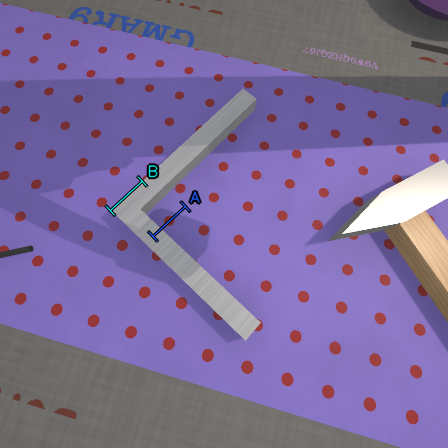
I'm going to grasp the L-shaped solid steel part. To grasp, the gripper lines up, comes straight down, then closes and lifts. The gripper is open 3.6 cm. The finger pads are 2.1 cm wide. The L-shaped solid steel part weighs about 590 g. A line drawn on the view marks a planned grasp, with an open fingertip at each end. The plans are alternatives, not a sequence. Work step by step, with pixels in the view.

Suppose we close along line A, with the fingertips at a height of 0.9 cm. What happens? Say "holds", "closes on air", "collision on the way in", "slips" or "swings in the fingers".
Open fingertips: (152, 236) and (185, 206)
Way in: a finger hits the L-shaped solid steel part at (159, 243).
Answer: collision on the way in

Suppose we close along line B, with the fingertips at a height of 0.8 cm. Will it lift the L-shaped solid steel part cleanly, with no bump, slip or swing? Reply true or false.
Open fingertips: (110, 210) and (142, 181)
Way in: a finger hits the L-shaped solid steel part at (148, 185).
Answer: false
